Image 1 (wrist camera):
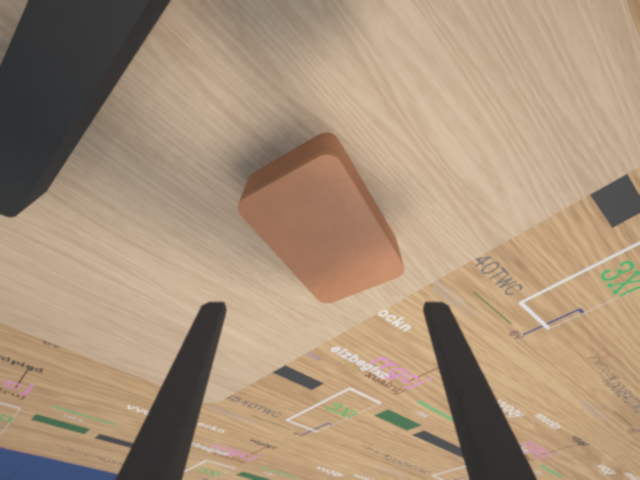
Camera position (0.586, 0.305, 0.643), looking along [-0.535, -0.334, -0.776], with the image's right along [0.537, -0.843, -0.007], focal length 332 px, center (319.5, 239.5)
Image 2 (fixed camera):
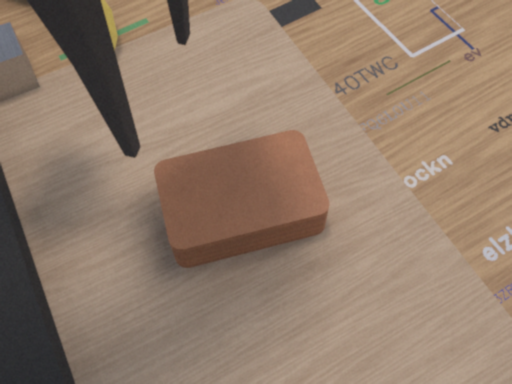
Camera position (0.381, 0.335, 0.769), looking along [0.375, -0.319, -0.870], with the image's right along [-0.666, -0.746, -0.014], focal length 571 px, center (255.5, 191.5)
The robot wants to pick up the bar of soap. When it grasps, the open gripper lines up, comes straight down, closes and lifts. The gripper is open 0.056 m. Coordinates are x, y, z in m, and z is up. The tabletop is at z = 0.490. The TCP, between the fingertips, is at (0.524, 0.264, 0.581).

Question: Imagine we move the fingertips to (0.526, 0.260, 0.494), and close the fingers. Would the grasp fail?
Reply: Yes
